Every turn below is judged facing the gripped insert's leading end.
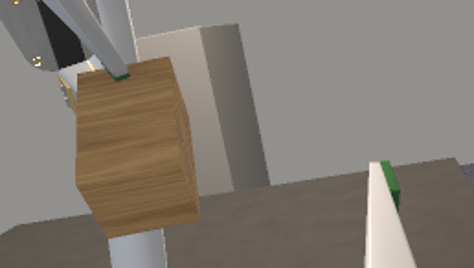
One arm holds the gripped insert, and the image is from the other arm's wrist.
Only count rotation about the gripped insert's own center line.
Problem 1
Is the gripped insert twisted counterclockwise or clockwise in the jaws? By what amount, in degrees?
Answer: Counterclockwise, 4°
